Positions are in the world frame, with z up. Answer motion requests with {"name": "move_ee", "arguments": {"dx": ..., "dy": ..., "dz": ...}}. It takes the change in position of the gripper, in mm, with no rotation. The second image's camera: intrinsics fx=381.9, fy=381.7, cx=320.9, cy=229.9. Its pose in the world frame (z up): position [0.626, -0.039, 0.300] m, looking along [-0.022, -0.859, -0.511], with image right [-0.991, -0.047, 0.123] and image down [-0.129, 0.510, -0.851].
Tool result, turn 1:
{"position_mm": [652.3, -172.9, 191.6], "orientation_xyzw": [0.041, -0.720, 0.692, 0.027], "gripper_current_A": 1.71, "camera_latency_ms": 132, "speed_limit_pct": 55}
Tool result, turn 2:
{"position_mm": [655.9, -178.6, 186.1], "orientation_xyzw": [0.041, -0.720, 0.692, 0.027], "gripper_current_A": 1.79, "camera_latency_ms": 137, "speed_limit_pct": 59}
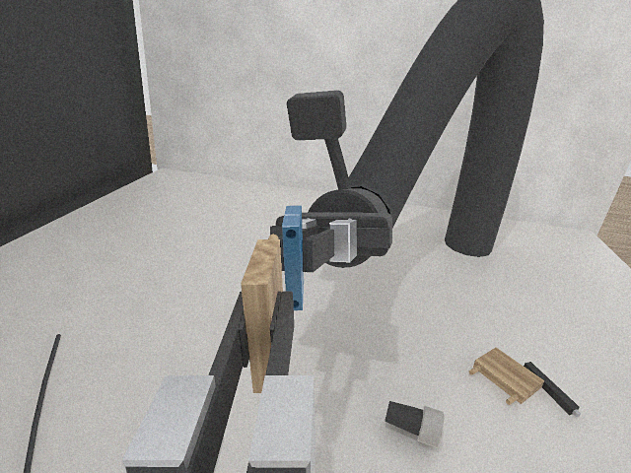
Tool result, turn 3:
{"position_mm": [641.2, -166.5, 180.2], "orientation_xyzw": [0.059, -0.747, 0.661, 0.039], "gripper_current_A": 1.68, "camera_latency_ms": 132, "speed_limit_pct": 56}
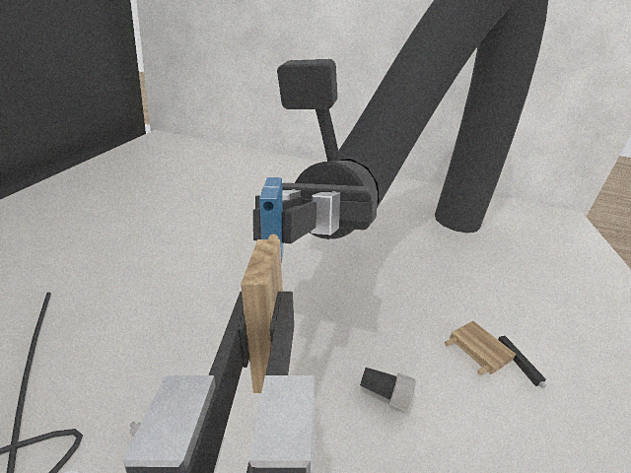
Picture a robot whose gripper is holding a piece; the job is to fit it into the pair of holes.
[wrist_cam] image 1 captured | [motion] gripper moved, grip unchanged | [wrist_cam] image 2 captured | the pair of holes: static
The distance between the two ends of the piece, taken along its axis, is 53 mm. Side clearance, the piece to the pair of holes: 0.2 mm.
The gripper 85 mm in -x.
{"name": "move_ee", "arguments": {"dx": -85.0, "dy": 0.0, "dz": 0.0}}
